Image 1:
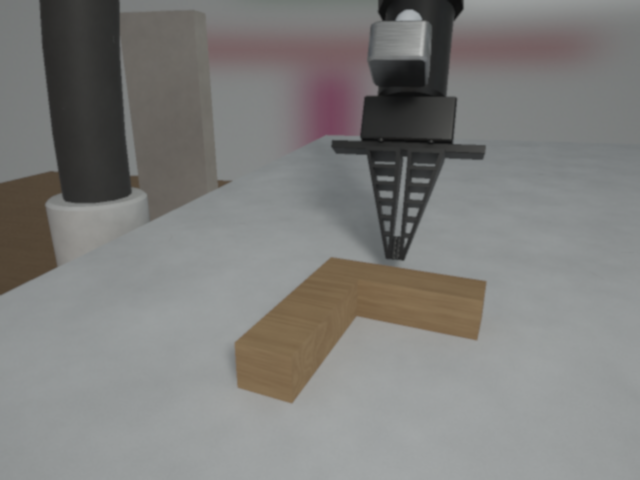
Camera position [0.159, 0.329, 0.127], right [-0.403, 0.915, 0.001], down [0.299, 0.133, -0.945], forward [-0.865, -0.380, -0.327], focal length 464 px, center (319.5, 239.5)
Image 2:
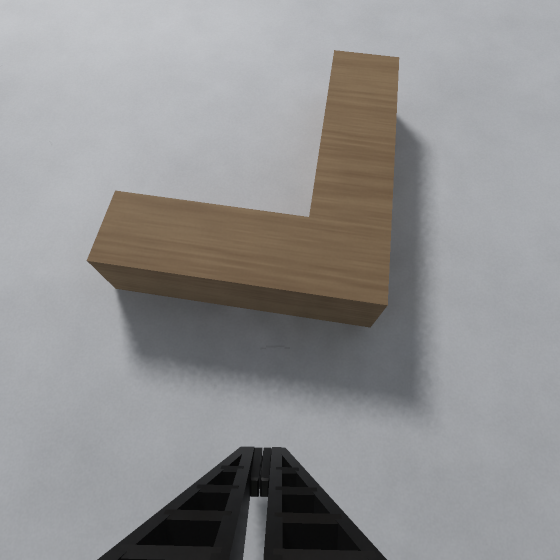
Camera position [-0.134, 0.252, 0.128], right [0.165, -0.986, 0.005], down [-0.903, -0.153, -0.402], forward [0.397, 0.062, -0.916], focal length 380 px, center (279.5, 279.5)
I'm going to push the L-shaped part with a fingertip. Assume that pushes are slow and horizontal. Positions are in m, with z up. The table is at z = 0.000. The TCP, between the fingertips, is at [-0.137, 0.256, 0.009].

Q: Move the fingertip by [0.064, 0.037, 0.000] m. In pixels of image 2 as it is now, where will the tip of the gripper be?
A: [194, 240]

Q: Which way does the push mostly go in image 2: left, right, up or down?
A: up

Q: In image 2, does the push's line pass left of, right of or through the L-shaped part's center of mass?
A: Left of it

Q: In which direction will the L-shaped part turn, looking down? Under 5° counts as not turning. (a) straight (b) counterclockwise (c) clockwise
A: c
